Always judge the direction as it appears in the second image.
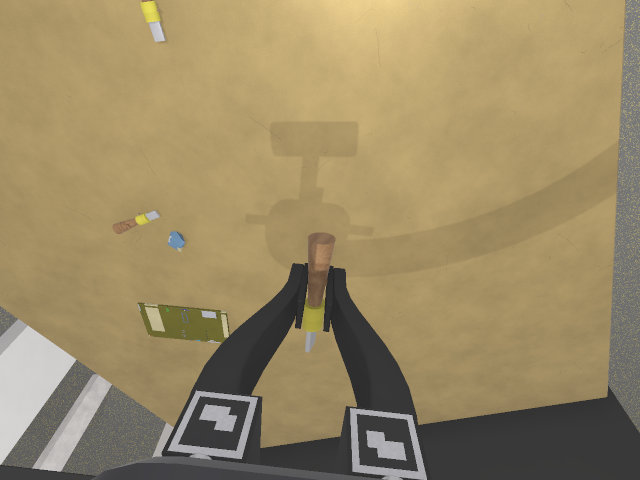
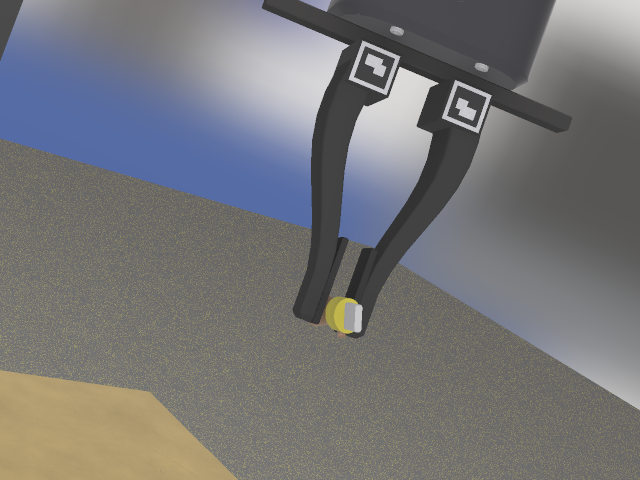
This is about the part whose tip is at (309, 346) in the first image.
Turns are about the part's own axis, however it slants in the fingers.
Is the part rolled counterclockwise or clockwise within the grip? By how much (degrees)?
17° counterclockwise
